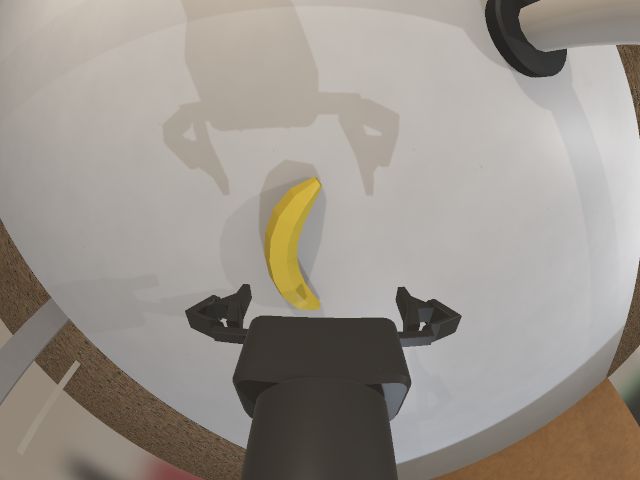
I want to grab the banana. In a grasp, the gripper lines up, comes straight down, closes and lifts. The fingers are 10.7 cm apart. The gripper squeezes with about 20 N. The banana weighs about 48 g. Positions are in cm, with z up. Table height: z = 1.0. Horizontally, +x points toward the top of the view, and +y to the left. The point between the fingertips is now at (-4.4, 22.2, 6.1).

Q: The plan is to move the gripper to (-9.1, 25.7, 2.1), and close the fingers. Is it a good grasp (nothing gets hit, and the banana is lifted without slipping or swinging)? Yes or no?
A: No

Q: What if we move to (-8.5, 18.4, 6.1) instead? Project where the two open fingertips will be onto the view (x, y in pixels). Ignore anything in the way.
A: (304, 332) and (431, 330)

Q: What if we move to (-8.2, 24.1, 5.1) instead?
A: (239, 318) and (365, 323)

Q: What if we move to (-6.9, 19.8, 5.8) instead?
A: (286, 315) and (419, 315)

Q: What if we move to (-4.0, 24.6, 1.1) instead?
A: (239, 254) and (358, 257)
